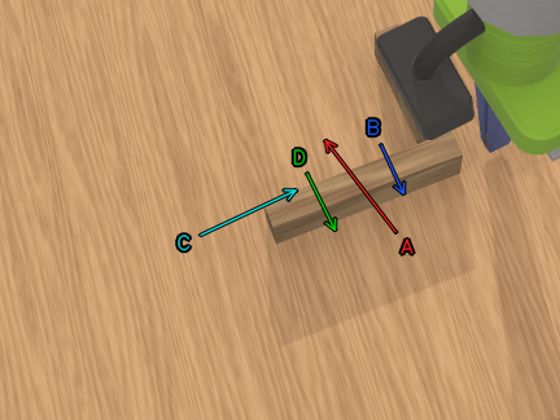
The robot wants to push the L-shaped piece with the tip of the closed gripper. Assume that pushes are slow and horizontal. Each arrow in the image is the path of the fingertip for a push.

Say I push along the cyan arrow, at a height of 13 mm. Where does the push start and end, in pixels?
From (200, 235) to (295, 190)

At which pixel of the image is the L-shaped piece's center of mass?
(383, 148)

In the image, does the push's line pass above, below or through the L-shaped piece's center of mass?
Through it

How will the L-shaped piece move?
It slides along with almost no turn.
